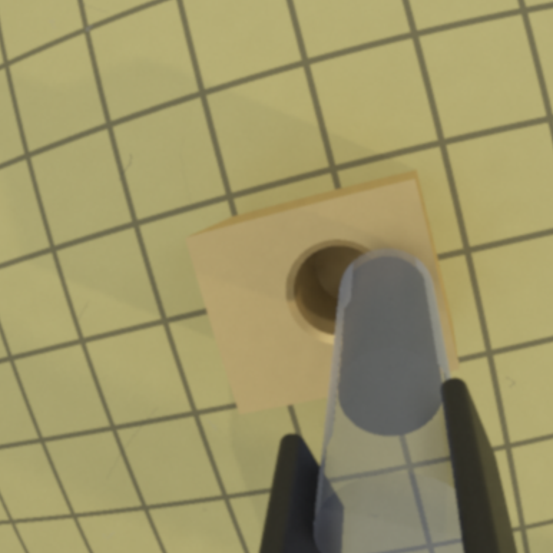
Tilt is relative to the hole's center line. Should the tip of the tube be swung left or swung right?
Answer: It should be swung right.
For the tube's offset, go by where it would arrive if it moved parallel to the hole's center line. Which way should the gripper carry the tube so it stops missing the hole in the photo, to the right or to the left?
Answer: It should carry it to the left.
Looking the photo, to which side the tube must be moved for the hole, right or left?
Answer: Left
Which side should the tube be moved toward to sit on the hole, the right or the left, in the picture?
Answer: left
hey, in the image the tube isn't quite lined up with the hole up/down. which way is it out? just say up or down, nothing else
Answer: up
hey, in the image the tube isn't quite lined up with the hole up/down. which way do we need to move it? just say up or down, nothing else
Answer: down
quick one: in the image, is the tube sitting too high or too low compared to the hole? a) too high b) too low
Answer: a
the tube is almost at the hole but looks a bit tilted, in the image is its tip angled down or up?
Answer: its tip is angled up.
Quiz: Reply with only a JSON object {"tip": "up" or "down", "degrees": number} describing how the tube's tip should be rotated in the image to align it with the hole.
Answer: {"tip": "down", "degrees": 11}
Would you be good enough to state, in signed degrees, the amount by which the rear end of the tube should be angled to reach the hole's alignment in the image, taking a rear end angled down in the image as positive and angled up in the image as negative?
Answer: -11°
